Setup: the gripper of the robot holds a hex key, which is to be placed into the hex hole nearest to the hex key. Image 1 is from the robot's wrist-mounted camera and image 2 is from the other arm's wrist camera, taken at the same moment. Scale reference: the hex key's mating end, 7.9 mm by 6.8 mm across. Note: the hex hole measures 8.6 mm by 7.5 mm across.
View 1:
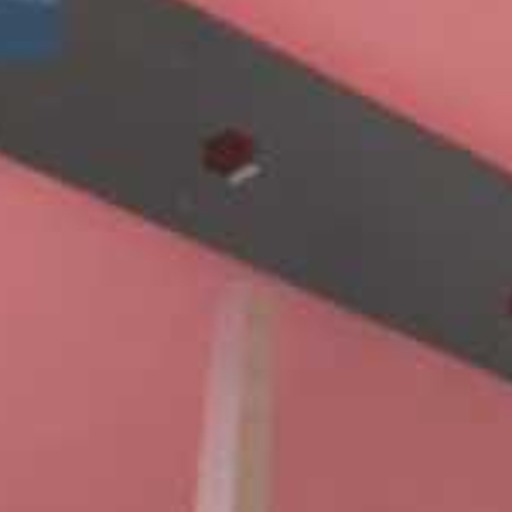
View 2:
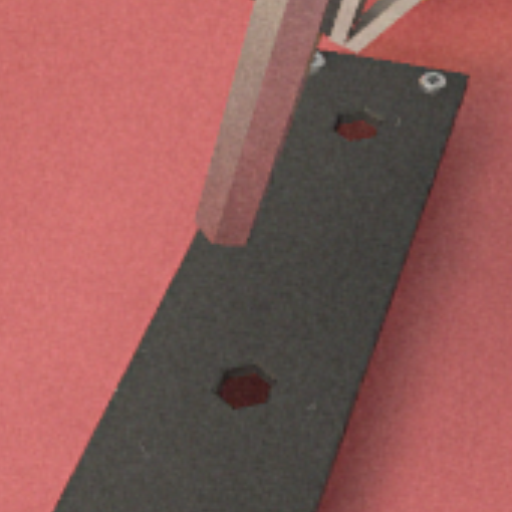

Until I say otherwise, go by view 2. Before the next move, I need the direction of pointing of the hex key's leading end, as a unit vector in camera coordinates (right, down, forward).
[-0.30, 0.53, 0.80]
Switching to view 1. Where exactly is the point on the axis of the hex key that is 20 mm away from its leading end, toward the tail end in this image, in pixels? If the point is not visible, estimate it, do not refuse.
(233, 465)
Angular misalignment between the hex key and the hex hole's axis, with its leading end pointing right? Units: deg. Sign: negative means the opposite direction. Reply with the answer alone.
10
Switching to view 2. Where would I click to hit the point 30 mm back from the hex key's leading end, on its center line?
(285, 31)
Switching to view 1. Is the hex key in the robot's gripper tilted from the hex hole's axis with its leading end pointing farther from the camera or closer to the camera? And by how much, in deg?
closer, 15°
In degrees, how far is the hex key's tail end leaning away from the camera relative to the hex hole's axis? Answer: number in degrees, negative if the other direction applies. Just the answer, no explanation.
15
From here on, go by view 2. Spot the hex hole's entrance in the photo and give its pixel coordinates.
(244, 383)
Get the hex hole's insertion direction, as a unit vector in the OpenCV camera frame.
[0.00, 0.60, 0.80]
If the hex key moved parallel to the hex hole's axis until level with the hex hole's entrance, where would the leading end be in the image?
(244, 383)
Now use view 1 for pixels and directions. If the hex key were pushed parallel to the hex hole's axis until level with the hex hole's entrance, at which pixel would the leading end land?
(229, 156)
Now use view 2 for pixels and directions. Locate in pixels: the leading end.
(224, 225)
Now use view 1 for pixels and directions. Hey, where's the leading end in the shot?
(245, 295)
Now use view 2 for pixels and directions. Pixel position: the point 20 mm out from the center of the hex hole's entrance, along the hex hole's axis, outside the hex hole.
(232, 287)
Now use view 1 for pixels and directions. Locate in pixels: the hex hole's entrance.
(229, 156)
